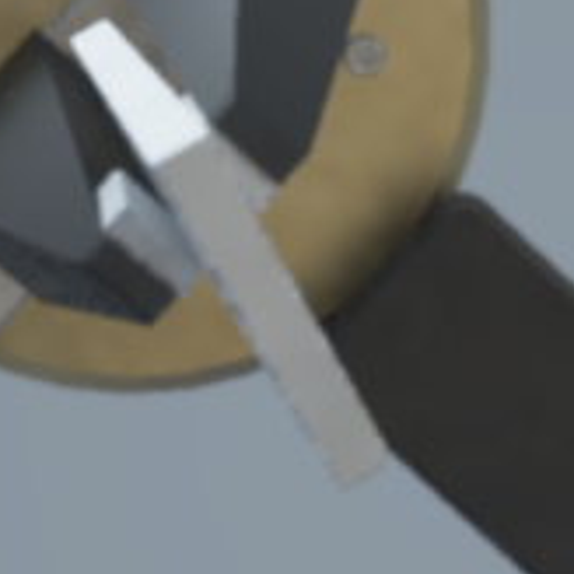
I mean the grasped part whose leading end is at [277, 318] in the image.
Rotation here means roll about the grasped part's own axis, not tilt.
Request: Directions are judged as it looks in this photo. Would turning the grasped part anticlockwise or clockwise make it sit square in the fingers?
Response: anticlockwise
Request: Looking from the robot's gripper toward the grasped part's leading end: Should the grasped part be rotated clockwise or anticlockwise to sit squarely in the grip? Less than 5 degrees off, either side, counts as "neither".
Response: clockwise
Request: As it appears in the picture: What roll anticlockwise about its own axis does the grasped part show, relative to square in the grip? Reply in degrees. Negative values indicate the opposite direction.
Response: -18.8
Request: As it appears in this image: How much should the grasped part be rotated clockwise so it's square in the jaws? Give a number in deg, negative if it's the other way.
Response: -18.8
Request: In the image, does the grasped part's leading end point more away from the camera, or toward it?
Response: toward
